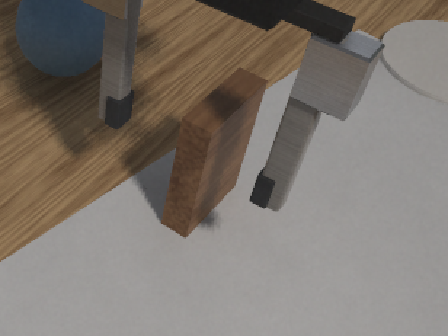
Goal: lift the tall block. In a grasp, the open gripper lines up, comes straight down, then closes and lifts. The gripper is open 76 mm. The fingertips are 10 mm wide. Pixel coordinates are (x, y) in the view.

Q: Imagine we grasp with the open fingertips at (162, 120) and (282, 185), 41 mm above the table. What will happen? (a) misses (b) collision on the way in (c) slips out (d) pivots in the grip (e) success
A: e
